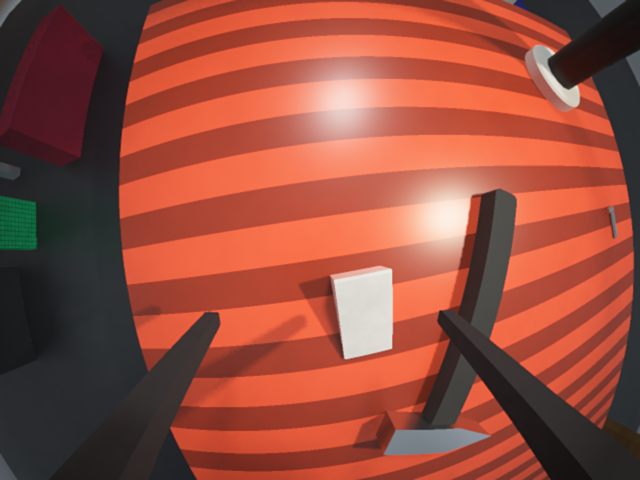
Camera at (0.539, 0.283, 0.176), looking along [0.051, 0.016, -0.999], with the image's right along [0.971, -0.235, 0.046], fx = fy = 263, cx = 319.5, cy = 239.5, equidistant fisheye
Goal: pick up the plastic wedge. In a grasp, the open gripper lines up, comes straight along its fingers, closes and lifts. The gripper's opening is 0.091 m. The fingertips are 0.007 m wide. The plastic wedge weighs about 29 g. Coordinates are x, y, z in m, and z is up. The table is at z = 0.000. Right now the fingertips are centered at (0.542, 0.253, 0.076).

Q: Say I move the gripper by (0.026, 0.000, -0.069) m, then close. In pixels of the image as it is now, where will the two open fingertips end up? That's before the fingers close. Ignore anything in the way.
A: (291, 282) and (423, 280)

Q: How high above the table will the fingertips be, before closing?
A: 0.007 m

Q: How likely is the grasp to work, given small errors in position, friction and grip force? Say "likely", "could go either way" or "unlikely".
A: likely

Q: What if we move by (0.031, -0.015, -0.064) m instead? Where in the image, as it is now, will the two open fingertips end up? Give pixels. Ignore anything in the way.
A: (305, 303) and (437, 298)

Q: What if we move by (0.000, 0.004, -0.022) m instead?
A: (232, 298) and (416, 297)

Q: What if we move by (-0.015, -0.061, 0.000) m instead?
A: (235, 438) and (421, 431)

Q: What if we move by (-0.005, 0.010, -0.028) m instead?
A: (223, 286) and (402, 287)

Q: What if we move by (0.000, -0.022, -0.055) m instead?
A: (258, 328) and (402, 326)

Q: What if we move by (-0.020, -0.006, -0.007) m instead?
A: (189, 333) and (392, 338)

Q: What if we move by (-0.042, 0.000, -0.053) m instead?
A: (187, 307) and (331, 313)

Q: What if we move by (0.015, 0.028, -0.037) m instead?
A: (256, 243) and (421, 244)
